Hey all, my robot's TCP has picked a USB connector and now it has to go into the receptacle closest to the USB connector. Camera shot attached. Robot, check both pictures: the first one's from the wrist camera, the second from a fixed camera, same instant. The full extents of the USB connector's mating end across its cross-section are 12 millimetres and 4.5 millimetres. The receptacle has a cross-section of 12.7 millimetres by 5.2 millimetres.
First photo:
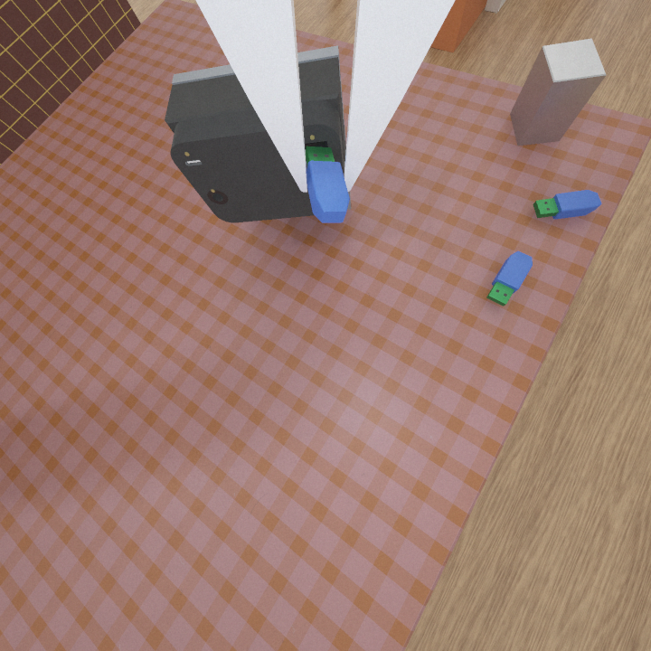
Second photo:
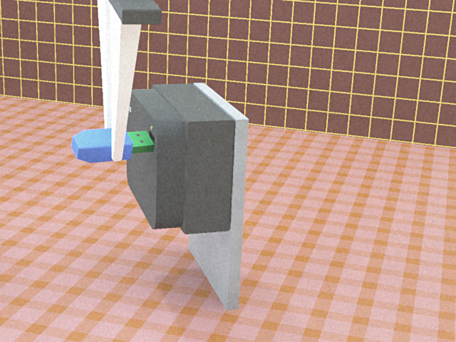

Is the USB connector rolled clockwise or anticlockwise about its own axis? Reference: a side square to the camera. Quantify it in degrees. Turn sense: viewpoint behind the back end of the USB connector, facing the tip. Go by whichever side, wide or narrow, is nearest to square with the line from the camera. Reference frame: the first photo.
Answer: 23° clockwise

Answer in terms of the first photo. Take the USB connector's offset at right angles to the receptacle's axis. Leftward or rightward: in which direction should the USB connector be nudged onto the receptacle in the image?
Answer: Leftward

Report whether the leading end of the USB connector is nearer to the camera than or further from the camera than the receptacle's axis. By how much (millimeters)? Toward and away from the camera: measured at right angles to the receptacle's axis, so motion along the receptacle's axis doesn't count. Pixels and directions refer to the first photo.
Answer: 1 mm further

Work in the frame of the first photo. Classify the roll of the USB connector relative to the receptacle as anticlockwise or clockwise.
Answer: clockwise

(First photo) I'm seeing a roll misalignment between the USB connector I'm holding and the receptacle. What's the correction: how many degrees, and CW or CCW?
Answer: 20° CCW

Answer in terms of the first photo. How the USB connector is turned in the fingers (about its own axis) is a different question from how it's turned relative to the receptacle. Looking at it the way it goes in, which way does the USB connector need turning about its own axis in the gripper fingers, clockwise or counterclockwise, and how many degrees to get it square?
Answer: 12° counterclockwise

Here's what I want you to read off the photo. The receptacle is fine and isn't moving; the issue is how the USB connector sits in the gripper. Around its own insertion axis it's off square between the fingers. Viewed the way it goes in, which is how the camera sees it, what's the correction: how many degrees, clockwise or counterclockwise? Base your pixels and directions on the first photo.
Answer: 12 degrees counterclockwise

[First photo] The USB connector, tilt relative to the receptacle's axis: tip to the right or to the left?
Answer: left

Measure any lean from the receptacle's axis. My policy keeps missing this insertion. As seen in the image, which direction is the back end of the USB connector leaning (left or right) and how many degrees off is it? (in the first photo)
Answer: Right, 10 degrees

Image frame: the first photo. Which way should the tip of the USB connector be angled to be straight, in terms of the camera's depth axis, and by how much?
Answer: Toward the camera, 3°

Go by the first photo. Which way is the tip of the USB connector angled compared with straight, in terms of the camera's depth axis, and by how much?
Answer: Away from the camera, 3°
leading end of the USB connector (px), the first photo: (318, 151)
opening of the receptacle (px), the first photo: (314, 147)
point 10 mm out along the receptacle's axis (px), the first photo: (314, 164)
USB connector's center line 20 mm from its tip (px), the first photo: (325, 183)
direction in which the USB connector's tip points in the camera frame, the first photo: [-0.18, -0.93, 0.32]
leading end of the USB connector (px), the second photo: (149, 141)
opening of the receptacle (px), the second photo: (151, 138)
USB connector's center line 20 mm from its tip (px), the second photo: (111, 144)
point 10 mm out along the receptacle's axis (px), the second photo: (132, 139)
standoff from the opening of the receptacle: 1 mm
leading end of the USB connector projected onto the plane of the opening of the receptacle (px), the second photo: (152, 141)
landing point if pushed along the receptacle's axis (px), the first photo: (318, 148)
